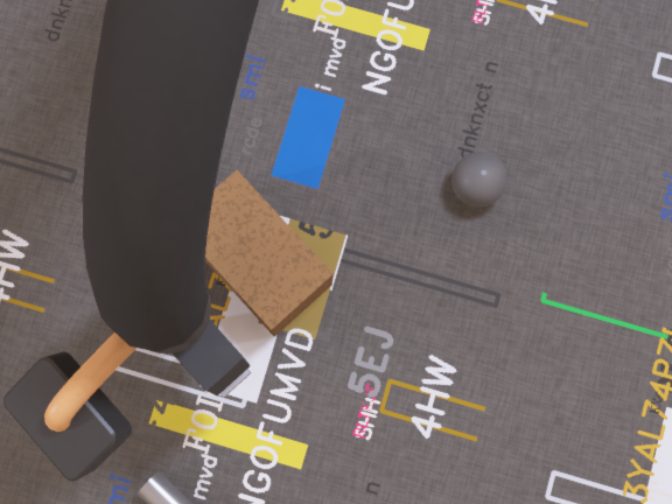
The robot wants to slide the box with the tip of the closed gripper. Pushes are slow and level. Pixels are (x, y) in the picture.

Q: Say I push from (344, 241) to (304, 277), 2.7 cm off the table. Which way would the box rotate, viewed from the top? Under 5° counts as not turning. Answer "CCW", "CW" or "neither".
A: CW
